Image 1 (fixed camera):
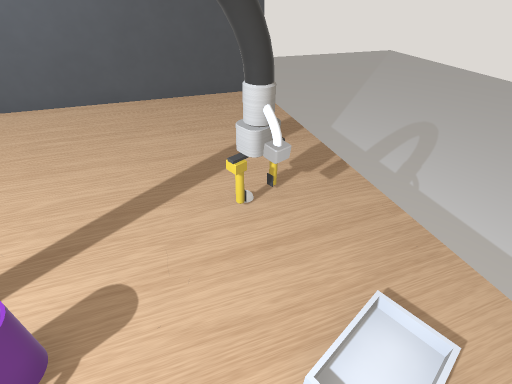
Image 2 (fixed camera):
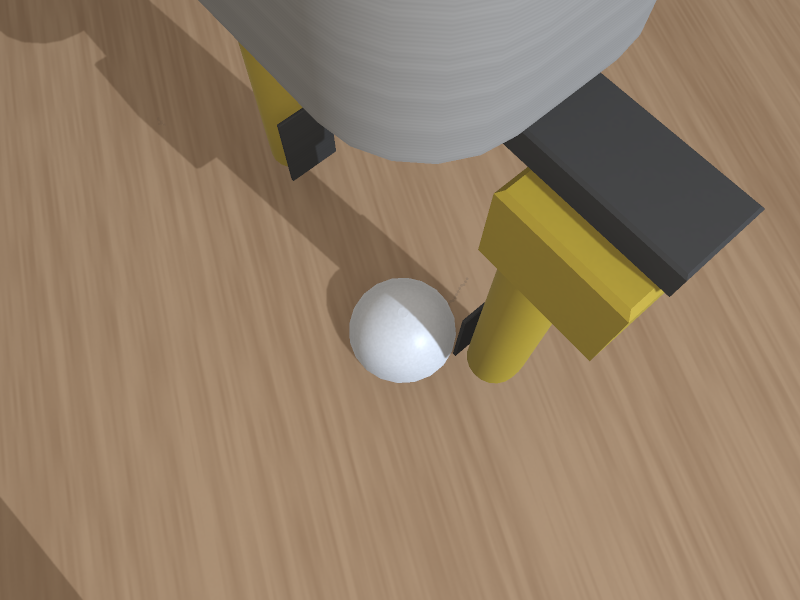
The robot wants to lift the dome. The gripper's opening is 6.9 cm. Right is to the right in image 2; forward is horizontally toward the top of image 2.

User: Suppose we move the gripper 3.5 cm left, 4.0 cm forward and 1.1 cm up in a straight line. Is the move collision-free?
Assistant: No
